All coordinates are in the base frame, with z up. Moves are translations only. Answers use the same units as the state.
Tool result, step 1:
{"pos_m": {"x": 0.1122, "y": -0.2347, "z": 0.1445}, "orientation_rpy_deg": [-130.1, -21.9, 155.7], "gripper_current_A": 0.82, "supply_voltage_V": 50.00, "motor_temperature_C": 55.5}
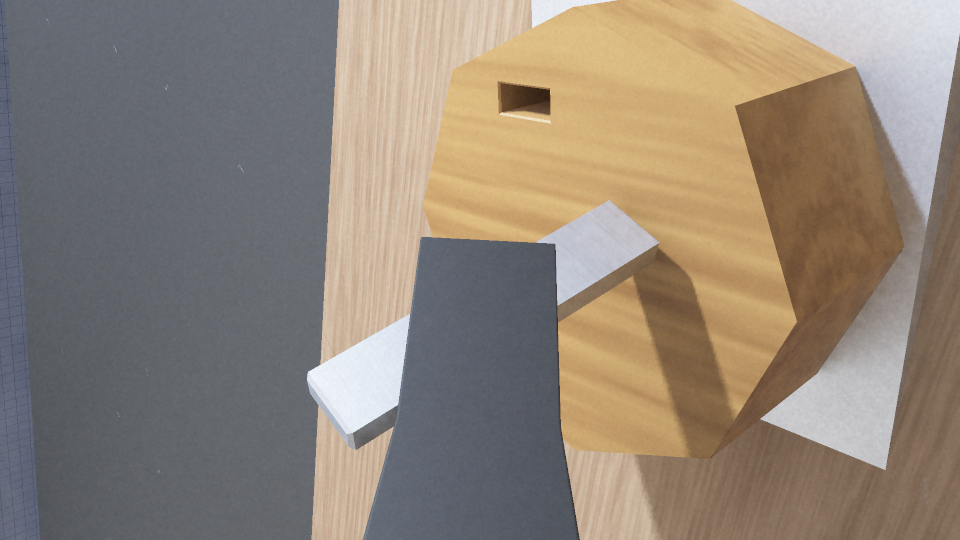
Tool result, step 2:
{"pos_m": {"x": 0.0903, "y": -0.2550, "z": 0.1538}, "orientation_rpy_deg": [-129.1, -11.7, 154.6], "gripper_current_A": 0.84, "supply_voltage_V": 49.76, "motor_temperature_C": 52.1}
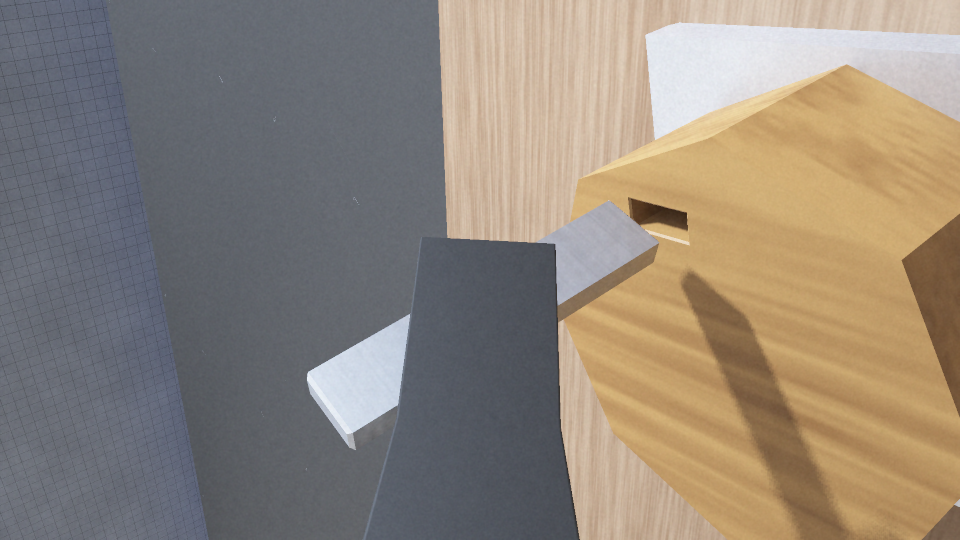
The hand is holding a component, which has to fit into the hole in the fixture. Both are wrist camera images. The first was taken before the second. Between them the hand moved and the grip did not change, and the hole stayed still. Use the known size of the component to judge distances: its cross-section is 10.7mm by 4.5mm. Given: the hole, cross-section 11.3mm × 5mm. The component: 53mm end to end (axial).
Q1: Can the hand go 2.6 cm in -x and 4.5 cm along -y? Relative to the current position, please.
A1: {"x": -0.0260, "y": -0.0450, "z": 0.0000}
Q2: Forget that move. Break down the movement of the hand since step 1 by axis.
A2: {"x": -0.0219, "y": -0.0203, "z": 0.0093}
